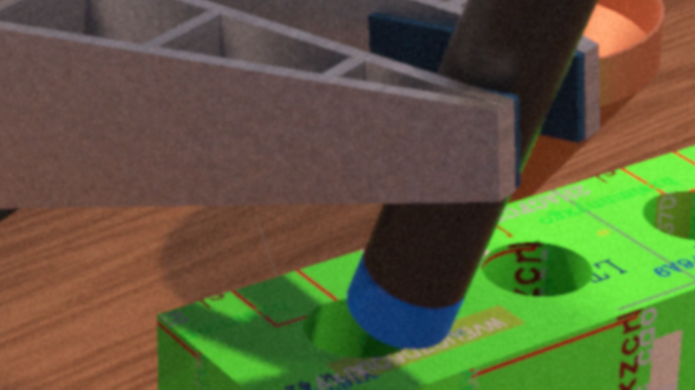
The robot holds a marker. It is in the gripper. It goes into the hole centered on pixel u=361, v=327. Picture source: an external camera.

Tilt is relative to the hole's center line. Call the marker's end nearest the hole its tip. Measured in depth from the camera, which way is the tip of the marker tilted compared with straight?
Away from the camera
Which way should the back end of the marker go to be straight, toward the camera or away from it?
Away from the camera, by 11°.
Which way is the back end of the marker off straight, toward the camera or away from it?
Toward the camera, by 11°.
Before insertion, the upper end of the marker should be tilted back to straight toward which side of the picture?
Left
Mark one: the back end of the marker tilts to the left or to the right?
right
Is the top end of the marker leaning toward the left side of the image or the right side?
Right side
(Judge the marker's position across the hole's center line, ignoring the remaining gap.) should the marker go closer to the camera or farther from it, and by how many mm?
farther from the camera, 21 mm
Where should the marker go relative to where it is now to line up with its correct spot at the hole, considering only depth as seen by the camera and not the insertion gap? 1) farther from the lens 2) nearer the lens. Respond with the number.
1
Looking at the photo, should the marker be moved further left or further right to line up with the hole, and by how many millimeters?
Further left, 5 mm
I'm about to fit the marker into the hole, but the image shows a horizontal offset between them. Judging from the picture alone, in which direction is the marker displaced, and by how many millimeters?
Right, 5 mm.
